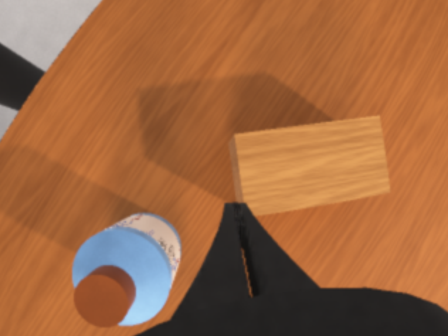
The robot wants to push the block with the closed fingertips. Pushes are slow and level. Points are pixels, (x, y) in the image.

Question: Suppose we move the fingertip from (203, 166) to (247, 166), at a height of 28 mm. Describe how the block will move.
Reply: It slides along with almost no turn.

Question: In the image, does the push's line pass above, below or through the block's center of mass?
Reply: Through it

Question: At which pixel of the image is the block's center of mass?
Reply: (303, 165)

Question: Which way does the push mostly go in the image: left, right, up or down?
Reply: right
